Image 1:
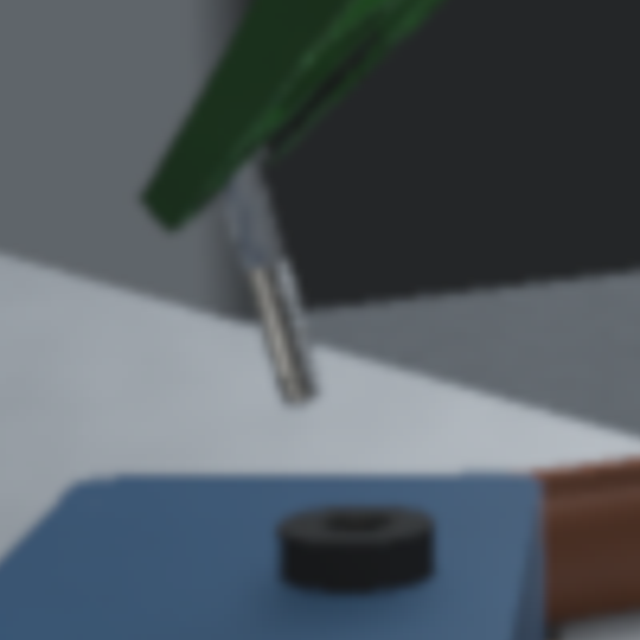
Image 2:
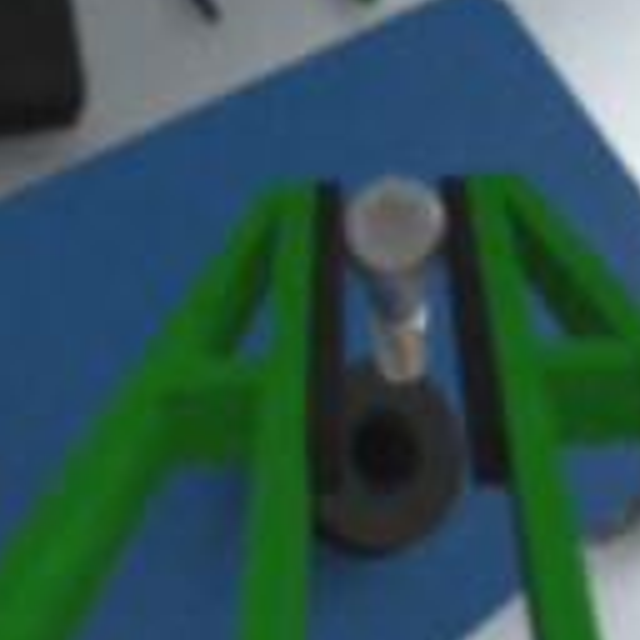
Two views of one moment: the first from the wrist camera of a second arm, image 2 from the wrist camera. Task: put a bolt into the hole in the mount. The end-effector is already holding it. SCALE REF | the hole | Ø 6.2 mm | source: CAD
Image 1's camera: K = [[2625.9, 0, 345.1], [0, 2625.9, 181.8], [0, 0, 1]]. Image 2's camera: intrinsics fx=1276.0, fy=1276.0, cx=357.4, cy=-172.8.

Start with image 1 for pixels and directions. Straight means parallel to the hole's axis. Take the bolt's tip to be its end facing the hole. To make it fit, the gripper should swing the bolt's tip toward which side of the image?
Left
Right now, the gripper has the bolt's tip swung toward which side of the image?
Right
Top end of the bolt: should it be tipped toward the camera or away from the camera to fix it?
away
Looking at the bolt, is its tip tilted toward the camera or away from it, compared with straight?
away
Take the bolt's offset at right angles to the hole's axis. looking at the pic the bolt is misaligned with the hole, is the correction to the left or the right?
to the right
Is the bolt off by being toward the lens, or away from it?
Away from the lens, 1.0 mm.
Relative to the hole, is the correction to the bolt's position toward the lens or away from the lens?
Toward the lens
